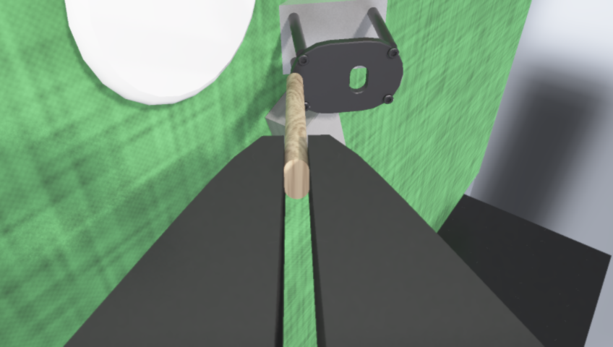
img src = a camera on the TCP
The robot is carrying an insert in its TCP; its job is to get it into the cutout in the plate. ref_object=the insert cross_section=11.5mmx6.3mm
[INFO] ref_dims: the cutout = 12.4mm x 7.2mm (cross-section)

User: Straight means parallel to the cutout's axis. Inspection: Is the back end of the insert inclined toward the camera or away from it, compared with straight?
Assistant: The back end is inclined 15° toward the camera.
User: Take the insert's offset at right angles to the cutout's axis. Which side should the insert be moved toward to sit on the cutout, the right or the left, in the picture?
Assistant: right
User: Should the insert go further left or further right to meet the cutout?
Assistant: right
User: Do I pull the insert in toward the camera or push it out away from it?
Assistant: Push it out away from the camera, 8.1 mm.
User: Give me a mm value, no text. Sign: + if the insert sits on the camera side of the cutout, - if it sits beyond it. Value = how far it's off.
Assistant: 8.1
